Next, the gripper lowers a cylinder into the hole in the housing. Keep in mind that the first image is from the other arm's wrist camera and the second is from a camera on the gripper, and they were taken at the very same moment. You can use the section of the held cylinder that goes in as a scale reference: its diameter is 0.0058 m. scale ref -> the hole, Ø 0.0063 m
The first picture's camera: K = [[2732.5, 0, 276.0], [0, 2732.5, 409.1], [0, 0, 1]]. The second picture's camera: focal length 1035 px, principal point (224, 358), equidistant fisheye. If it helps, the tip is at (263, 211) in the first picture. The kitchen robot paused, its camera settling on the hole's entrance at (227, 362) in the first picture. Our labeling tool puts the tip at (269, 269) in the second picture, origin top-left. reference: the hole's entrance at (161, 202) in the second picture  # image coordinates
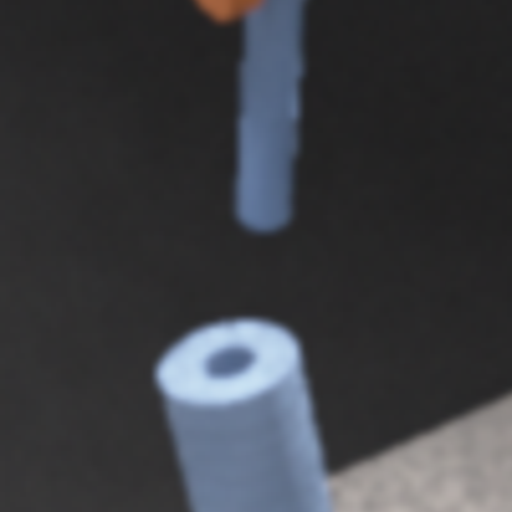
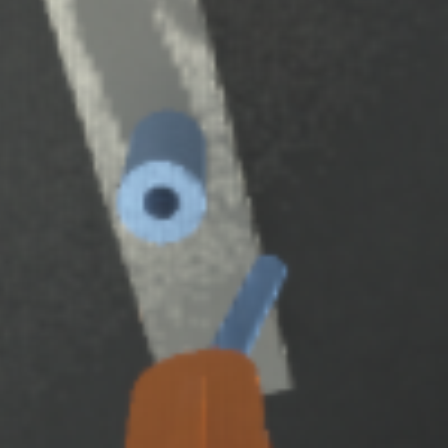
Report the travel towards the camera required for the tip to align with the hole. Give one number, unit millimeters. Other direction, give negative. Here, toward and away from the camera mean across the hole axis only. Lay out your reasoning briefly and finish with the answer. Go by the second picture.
The second picture: tip at (269, 269), hole at (161, 202)
The first picture: tip at (263, 211), hole at (227, 362)
Let g be the gap along the axis, d the offset away from the second picture's camera, and s the offset to the right in the second picture
s ≈ 18.3 mm
In the second picture it looks 8.8 mm out along the axis: 0.38 g + 0.92 d - 0.13 s = 8.8
In the first picture it looks 15.6 mm out along the axis: 0.84 g + 0.05 d + 0.53 s = 15.6
Solving: g = 6.5 mm, d = 9.5 mm
Final answer: 9.5
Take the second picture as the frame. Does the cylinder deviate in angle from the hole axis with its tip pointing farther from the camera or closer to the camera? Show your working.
Tip at (269, 269)
20 mm back along its center line: (234, 340)
If it were straight, that would be at (275, 326)
The difference has a component of 17.2 px farther from the camera
At about 5.7 px/mm, that's 17.2 / 5.7 = 3.0 mm
Its tail end leans asin(3.0 / 20) = 9° that way, so its tip points closer to the camera
Final answer: Closer
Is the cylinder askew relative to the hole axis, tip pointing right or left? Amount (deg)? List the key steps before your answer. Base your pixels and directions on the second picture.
Tip at (269, 269)
20 mm back along its center line: (234, 340)
If it were straight, that would be at (275, 326)
The difference has a component of 41.0 px left
At about 6.55 px/mm, that's 41.0 / 6.55 = 6.3 mm
Its tail end leans asin(6.3 / 20) = 18° that way, so its tip points right
Final answer: 18° right
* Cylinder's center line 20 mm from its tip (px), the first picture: (270, 81)
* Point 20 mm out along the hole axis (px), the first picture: (190, 204)
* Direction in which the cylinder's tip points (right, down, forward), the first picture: [-0.04, 0.64, 0.77]
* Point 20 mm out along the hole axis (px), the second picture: (155, 252)
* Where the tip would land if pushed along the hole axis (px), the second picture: (267, 253)
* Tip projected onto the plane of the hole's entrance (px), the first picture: (274, 258)
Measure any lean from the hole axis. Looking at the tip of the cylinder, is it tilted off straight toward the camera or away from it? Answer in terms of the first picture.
Away
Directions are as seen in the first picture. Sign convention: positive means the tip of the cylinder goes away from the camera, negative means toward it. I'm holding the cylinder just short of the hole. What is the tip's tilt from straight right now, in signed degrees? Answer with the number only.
17
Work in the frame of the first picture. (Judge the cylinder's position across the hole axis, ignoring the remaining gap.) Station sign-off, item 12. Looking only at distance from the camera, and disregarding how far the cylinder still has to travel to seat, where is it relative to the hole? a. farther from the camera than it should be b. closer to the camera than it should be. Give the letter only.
a
